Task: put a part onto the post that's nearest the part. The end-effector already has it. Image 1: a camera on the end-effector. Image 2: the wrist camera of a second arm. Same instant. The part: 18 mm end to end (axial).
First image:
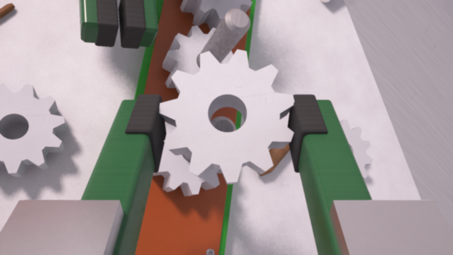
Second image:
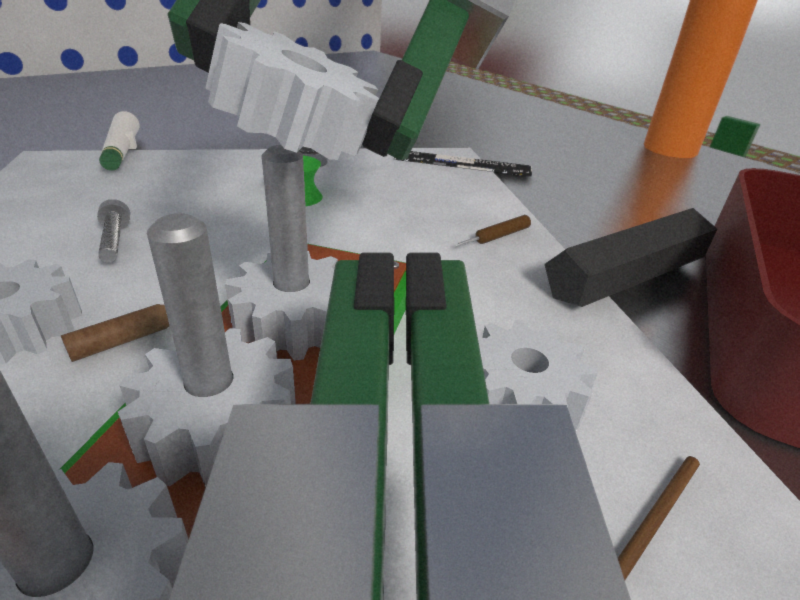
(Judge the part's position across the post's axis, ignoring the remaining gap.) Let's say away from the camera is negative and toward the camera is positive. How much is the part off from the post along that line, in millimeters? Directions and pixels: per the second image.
+0.9 mm
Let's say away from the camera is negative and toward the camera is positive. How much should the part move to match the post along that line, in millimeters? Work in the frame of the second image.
-0.9 mm
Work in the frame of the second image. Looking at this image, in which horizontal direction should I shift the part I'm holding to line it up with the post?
To the left.
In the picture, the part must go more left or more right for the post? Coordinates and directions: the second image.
More left
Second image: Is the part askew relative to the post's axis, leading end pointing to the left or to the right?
left
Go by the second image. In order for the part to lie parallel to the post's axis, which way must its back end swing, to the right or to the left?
left
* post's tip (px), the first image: (224, 129)
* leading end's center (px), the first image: (227, 123)
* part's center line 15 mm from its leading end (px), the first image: (227, 114)
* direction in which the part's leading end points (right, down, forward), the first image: [0.00, 0.19, 0.98]
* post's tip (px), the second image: (281, 149)
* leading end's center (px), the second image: (286, 119)
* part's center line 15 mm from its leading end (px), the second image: (301, 70)
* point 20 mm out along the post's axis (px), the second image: (277, 81)
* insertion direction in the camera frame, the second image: [-0.06, 0.82, 0.57]
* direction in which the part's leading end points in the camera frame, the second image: [-0.41, 0.76, 0.51]
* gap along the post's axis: 9.5 mm
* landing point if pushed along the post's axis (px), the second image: (288, 150)
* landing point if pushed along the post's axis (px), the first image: (219, 129)
